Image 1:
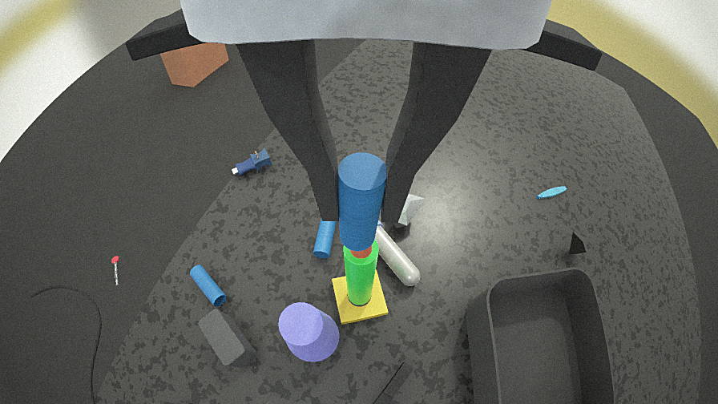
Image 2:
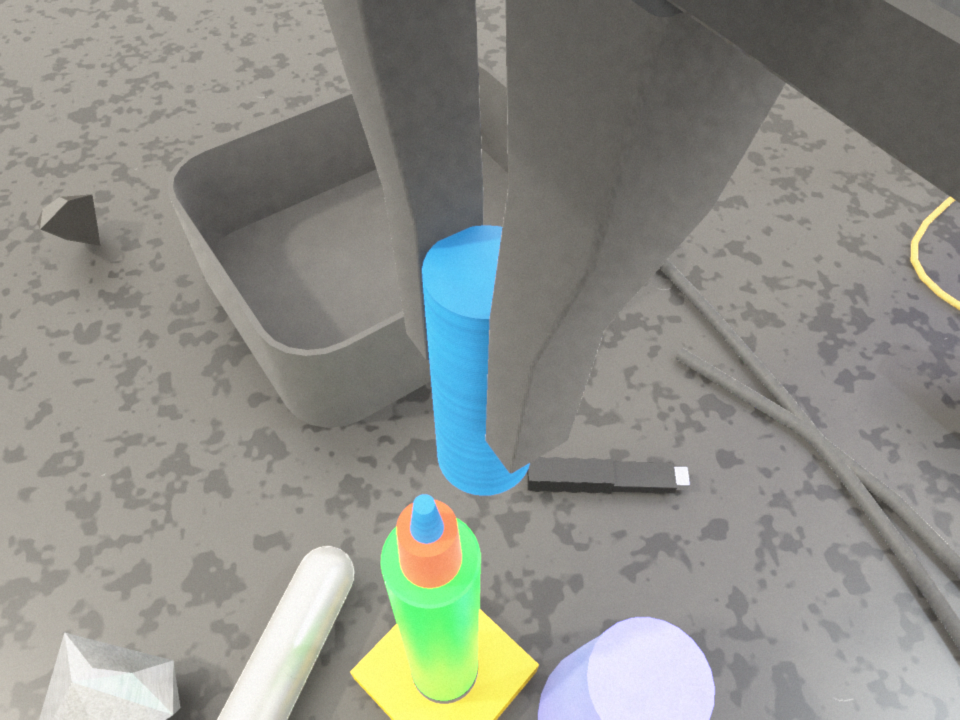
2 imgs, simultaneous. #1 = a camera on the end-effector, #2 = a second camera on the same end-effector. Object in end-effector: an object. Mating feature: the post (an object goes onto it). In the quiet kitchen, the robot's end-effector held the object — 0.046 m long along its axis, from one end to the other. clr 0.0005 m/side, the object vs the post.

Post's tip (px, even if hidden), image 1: [361, 225]
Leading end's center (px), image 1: [357, 235]
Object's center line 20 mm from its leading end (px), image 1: [359, 212]
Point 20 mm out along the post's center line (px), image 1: [362, 203]
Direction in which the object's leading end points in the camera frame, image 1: [-0.04, 0.56, 0.83]
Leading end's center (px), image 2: [484, 454]
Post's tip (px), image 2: [424, 504]
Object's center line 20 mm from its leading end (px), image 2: [485, 388]
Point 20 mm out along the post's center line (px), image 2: [417, 452]
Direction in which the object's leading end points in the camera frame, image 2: [0.00, 0.61, 0.80]
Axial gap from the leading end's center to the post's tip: 11 mm
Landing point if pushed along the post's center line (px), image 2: [483, 481]
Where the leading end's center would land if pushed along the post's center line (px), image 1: [357, 245]
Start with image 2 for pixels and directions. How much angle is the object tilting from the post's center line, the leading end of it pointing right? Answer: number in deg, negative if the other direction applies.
0
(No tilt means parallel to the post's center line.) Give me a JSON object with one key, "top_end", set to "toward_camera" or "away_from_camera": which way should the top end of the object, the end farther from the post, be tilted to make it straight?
{"top_end": "toward_camera"}
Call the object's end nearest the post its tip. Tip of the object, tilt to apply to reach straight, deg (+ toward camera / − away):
-2°
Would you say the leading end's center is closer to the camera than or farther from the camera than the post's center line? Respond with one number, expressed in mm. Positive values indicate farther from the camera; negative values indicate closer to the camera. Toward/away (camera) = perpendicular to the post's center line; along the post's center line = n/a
+4
